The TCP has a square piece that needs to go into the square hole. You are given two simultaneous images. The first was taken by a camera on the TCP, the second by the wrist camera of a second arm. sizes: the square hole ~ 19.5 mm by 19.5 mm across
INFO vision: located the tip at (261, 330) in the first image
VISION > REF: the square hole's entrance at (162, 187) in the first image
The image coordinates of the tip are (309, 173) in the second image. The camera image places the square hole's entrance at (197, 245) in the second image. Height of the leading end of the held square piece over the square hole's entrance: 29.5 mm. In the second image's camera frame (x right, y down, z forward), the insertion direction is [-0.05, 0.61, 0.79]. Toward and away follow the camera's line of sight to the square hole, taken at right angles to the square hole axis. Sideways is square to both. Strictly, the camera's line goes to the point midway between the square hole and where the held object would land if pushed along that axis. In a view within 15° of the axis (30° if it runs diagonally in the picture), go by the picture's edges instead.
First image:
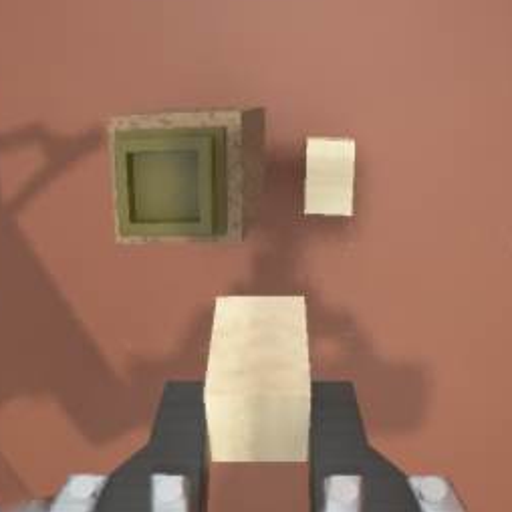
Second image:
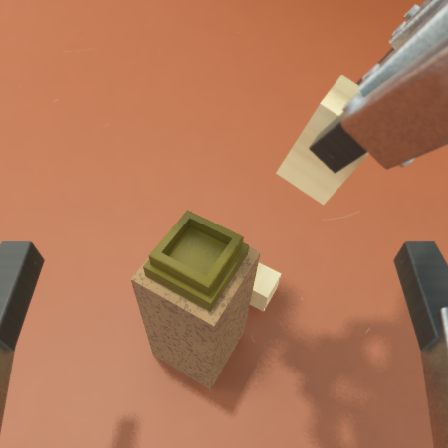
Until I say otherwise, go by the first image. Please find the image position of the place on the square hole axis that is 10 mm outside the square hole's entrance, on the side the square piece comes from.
(152, 193)
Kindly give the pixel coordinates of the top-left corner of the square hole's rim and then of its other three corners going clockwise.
(125, 152), (198, 149), (200, 223), (129, 223)
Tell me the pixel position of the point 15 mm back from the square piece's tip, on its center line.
(259, 376)
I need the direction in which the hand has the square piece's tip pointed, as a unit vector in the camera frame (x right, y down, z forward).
[0.00, -0.66, 0.75]
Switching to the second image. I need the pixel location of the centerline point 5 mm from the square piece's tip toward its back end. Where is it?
(316, 163)
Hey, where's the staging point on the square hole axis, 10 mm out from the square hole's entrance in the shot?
(197, 229)
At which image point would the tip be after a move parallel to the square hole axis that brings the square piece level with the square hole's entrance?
(293, 225)
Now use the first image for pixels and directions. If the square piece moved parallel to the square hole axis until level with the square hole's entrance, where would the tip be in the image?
(270, 288)
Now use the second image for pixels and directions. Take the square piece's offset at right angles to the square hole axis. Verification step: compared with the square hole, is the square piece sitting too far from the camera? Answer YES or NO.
YES
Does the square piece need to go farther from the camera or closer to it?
Closer to the camera, by 16.6 mm.
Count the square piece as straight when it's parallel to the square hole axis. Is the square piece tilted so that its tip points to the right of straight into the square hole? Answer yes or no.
no
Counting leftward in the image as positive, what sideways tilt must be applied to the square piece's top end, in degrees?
15°
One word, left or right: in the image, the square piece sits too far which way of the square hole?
right
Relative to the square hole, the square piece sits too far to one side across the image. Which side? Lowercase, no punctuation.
right
